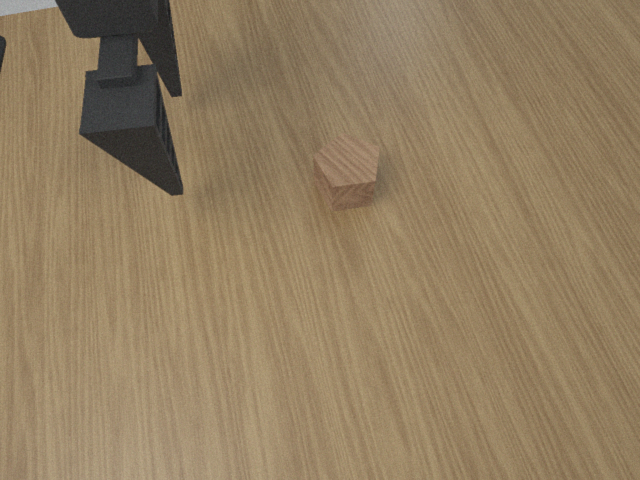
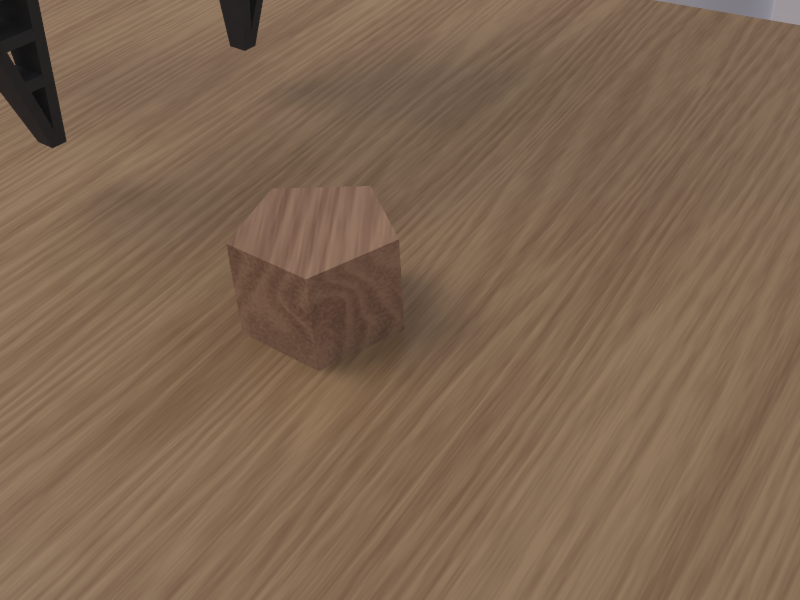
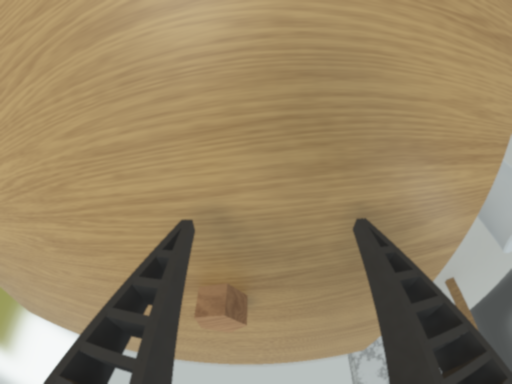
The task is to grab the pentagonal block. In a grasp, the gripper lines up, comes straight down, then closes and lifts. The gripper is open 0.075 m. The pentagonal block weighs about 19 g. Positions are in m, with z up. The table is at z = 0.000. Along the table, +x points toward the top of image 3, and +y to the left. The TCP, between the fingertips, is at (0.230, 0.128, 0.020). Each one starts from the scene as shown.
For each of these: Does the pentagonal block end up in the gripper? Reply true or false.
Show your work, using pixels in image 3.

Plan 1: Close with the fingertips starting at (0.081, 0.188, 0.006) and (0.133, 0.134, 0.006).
Open fingertips: (206, 318) and (260, 298)
Their height above the table: 0.006 m
Way in: clear.
The fingers overlap it by 0.022 m from their tips.
Width at the pads: 0.028 m
Once gripped, the pads press on it about 20° from head-on.
Weight: about 19 g
Center of mass: (220, 309), 0.017 m horizontally from the middle of where it's gripped
The pads can hold that.
Answer: true

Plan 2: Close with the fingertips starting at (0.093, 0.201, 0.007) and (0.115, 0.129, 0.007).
Open fingertips: (191, 313) and (265, 308)
Their height above the table: 0.007 m
Way in: clear.
The fingers overlap it by 0.021 m from their tips.
They meet a corner or a slope.
That's too steep for friction to hold.
Answer: false
